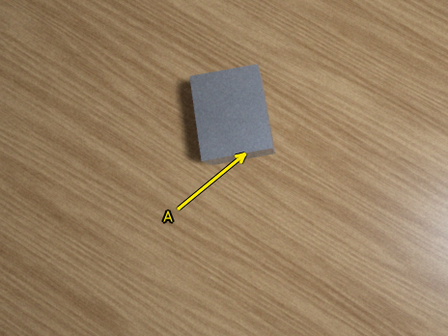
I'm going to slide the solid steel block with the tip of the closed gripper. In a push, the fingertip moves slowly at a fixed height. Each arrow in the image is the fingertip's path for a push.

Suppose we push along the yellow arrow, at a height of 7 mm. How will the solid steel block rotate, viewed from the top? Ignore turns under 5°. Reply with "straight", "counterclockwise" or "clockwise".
counterclockwise
